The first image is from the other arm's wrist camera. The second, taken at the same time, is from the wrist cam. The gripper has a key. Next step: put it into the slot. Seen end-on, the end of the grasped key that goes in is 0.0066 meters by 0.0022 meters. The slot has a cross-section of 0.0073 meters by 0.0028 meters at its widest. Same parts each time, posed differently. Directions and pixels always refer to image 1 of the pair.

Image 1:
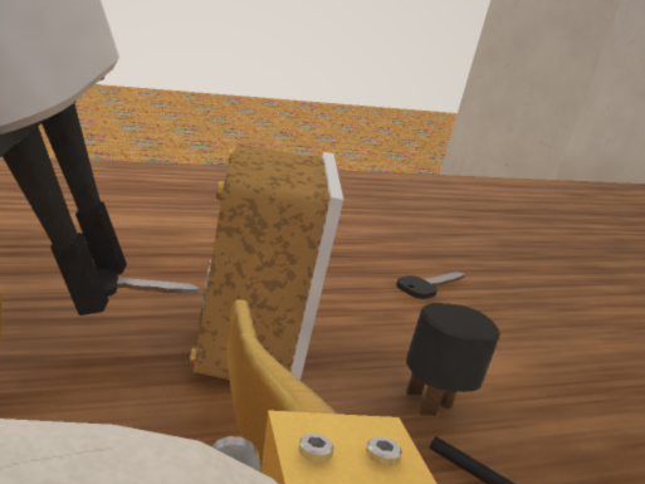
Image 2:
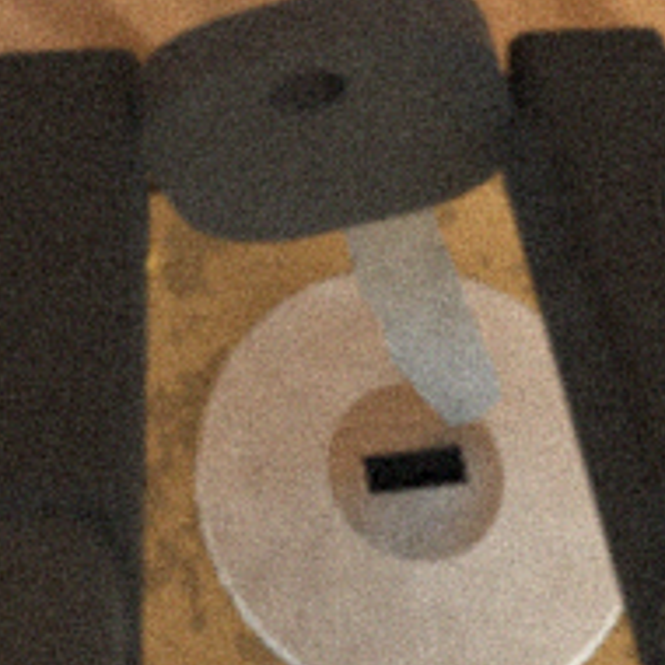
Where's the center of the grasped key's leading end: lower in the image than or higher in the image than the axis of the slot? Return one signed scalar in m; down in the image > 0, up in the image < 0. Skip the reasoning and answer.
0.001

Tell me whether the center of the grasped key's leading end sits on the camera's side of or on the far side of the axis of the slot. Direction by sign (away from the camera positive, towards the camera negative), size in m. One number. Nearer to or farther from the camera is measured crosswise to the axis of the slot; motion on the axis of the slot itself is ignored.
0.004
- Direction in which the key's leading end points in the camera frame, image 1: [0.99, 0.10, 0.13]

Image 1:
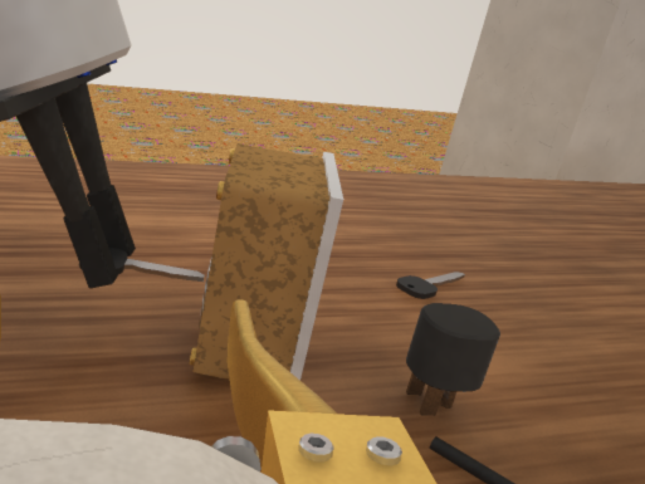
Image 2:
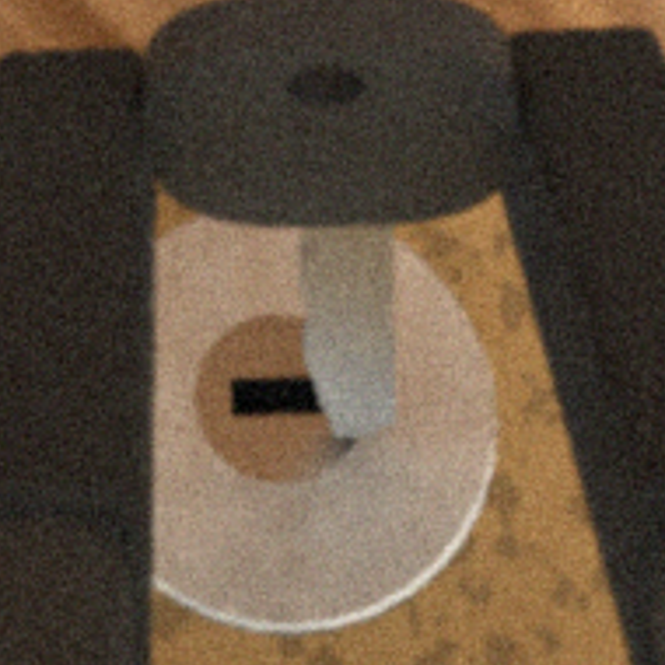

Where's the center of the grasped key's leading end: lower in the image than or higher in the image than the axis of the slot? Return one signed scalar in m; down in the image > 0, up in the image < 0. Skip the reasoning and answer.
-0.005

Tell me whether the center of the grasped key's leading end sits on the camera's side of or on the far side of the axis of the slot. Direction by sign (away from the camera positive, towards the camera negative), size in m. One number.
0.003
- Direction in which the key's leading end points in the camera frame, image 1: [0.98, 0.17, -0.07]

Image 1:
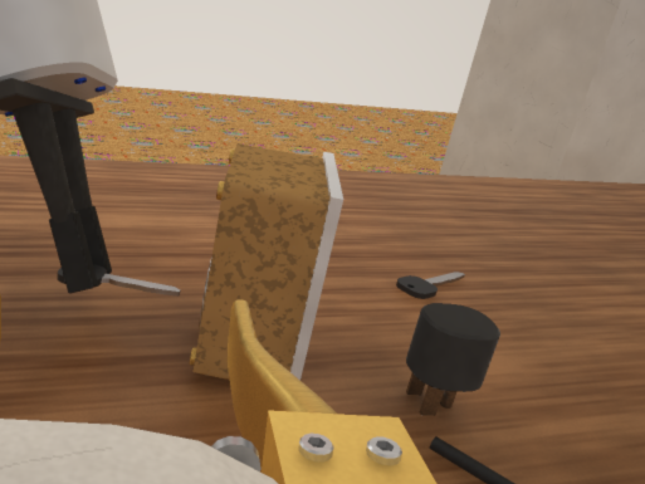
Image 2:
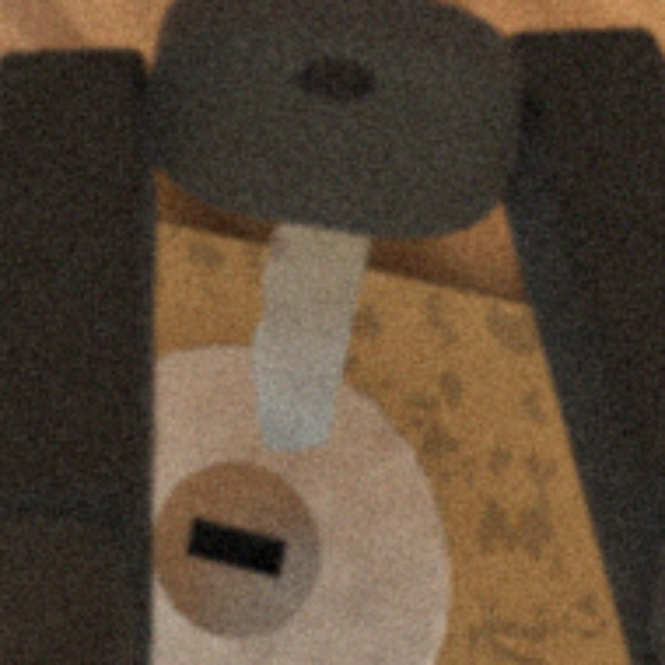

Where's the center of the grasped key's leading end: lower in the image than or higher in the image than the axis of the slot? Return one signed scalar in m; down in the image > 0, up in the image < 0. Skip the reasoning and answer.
0.003

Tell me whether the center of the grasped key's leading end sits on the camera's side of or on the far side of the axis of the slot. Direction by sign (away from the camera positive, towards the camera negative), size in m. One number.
0.004
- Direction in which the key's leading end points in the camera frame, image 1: [0.98, 0.17, -0.14]

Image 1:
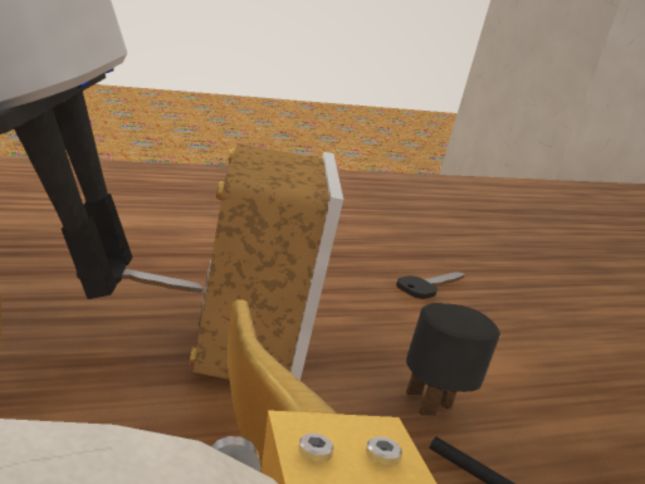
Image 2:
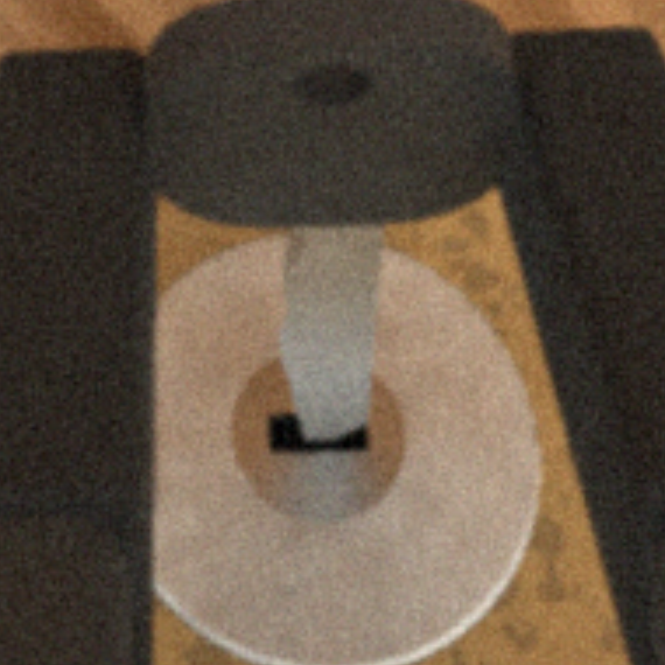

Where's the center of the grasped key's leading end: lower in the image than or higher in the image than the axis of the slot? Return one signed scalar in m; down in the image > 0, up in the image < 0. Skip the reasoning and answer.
0.000

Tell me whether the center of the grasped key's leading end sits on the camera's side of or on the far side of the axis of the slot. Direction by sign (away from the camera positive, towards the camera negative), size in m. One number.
0.000
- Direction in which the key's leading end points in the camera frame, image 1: [0.98, 0.18, -0.09]
